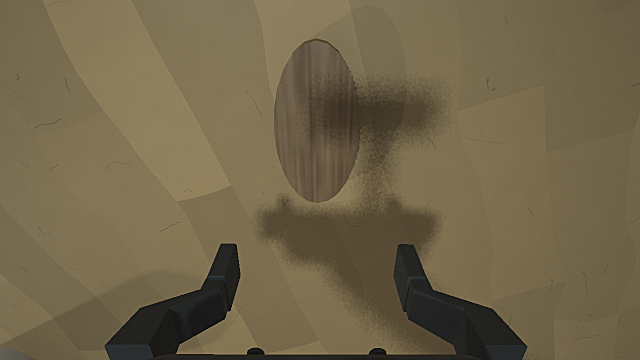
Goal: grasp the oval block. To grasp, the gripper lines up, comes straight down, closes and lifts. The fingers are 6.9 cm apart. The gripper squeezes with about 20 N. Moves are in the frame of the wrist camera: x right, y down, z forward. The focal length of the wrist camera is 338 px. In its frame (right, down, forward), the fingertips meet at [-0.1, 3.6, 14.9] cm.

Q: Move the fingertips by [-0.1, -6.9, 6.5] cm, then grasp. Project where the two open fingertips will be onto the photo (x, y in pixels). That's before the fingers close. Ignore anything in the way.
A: [261, 126] and [370, 127]

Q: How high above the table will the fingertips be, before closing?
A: 0.7 cm

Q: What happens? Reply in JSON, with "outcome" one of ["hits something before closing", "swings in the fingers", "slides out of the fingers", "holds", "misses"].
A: {"outcome": "holds"}
